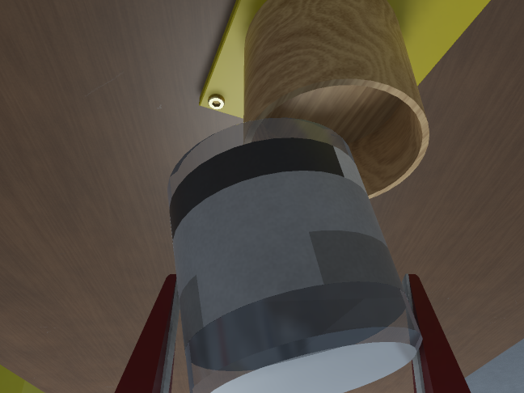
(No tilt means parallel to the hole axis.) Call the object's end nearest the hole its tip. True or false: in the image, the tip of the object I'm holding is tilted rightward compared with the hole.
False
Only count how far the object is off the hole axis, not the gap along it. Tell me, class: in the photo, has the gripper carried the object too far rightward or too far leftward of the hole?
It has carried it too far leftward.
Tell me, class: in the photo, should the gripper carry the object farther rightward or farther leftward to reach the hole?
It should carry it farther rightward.
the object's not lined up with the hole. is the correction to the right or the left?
to the right
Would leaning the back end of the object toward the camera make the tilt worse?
No
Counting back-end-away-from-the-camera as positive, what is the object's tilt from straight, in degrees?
2 degrees
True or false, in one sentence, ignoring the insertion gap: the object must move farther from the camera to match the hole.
True, it must move farther from the camera.
